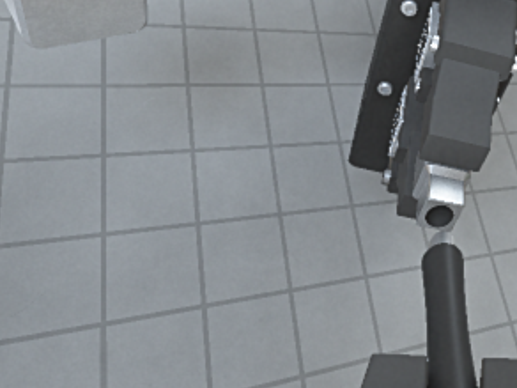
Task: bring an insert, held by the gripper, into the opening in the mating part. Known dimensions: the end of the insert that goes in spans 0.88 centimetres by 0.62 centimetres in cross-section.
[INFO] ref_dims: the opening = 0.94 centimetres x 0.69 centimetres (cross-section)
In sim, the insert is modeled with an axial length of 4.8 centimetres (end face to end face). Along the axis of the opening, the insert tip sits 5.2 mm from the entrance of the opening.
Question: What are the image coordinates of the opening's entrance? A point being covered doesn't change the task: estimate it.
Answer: (439, 216)
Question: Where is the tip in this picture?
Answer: (440, 243)
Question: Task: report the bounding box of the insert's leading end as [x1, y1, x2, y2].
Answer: [429, 230, 452, 256]
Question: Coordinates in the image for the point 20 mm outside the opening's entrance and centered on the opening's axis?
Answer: (435, 291)
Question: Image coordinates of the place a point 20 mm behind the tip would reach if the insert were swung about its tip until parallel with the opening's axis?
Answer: (436, 322)
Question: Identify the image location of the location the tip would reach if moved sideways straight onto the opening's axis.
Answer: (438, 234)
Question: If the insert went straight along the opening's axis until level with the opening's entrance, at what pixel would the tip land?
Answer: (441, 225)
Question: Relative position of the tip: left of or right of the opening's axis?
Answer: right
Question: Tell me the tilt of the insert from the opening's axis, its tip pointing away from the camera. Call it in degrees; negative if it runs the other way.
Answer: 18
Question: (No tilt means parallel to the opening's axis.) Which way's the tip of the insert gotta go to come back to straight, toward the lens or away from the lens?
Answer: Toward
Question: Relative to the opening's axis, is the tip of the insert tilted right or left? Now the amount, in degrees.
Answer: 5° left
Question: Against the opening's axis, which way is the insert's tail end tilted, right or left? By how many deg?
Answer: 5° right
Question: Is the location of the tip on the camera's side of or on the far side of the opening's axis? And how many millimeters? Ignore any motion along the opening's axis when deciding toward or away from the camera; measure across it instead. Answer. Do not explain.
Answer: 3.9 mm to the far side
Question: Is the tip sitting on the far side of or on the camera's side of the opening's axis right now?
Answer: far side
